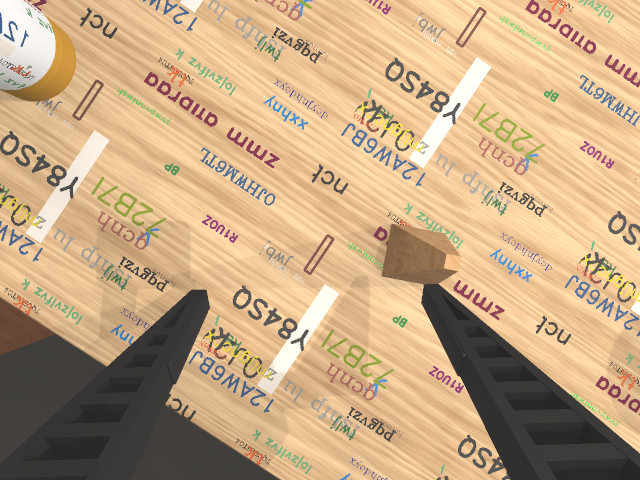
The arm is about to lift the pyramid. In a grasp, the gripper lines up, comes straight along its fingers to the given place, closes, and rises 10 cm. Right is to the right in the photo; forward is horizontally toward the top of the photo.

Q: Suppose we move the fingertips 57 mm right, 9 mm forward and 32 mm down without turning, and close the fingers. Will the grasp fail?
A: No

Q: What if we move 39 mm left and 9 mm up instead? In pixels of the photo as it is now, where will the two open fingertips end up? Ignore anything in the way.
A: [99, 303] and [329, 297]

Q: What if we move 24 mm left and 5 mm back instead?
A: [149, 310] and [364, 305]

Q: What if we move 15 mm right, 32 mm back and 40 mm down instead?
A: [262, 343] and [426, 339]

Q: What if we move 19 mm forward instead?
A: [208, 252] and [422, 248]

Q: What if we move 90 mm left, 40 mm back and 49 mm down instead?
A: [74, 354] and [234, 350]

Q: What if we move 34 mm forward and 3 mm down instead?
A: [211, 216] and [421, 212]
